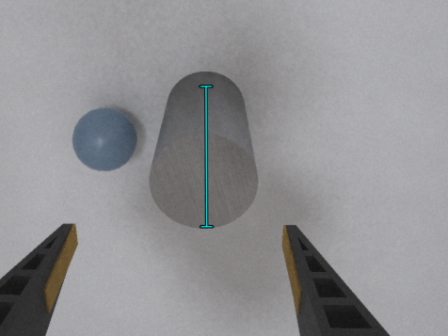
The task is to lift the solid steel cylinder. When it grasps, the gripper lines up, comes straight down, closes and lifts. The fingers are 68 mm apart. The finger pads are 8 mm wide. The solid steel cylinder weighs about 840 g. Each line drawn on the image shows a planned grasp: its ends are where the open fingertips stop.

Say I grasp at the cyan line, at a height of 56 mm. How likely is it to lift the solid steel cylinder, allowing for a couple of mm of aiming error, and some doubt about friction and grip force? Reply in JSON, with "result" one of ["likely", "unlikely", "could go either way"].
{"result": "likely"}
